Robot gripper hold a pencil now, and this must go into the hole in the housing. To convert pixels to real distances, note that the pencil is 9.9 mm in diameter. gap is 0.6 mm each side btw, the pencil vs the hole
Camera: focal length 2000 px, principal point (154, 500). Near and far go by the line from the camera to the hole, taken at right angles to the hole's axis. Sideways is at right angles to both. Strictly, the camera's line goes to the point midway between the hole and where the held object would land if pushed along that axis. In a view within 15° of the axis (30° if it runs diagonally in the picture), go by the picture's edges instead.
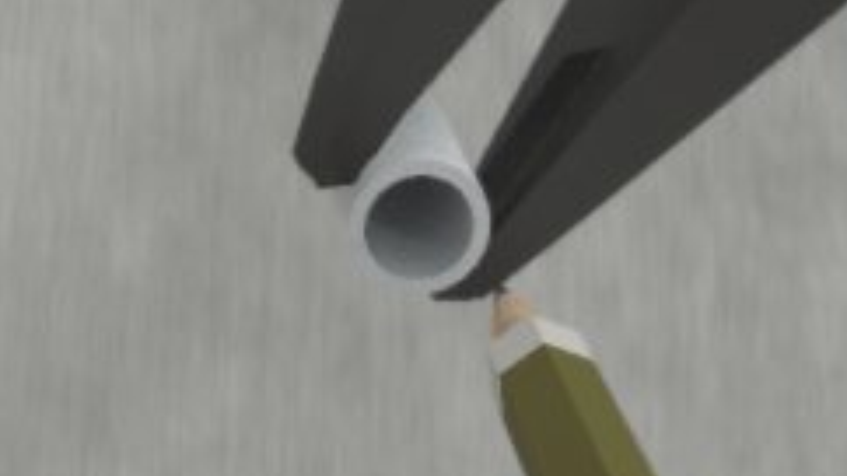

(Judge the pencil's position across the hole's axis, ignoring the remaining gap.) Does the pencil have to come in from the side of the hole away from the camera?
Yes
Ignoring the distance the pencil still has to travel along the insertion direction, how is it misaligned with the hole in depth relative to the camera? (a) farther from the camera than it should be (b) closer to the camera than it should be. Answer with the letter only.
a
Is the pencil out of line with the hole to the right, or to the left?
right
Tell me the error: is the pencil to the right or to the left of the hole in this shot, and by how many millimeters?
To the right, 5.0 millimeters
